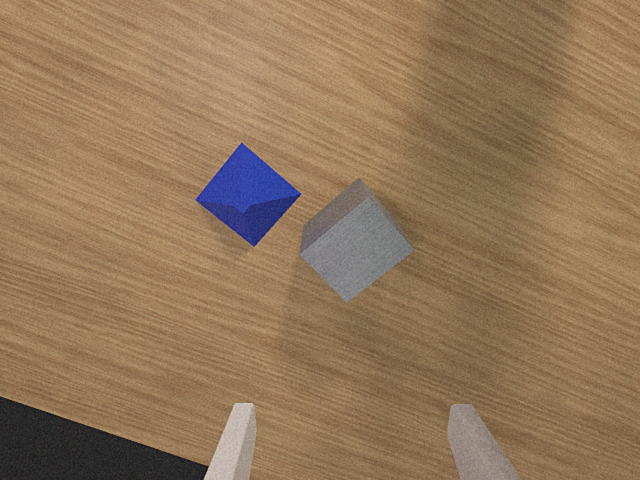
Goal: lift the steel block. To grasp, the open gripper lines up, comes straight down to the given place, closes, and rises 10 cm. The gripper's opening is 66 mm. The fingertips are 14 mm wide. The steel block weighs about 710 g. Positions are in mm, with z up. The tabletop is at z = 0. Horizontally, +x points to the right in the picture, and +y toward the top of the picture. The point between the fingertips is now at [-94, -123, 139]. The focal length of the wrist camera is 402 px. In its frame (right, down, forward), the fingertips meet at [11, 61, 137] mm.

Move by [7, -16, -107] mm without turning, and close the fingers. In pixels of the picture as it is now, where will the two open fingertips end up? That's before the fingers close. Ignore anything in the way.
[295, 304] and [404, 305]

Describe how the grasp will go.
The fingers miss it, and close on air.

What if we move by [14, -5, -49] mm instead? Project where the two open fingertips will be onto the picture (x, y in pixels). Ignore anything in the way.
[302, 345] and [446, 346]

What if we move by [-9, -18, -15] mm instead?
[241, 424] and [410, 425]

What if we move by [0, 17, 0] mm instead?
[252, 376] and [454, 376]

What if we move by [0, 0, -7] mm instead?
[258, 402] and [442, 403]
